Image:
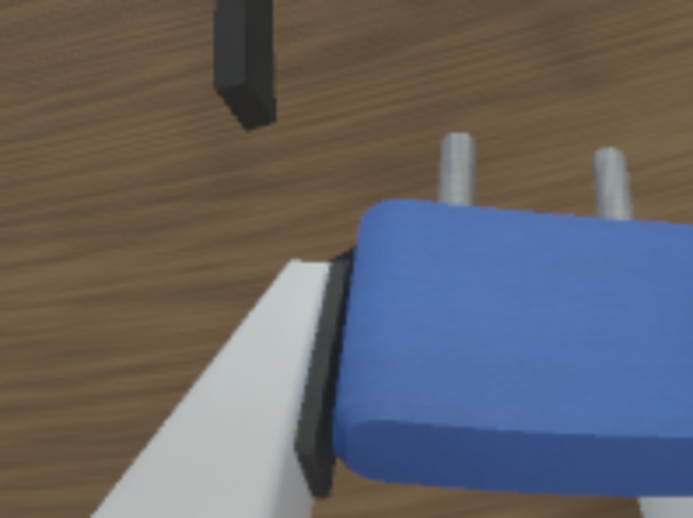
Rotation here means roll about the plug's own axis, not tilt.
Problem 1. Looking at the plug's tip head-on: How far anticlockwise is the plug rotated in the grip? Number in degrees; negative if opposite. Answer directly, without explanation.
10
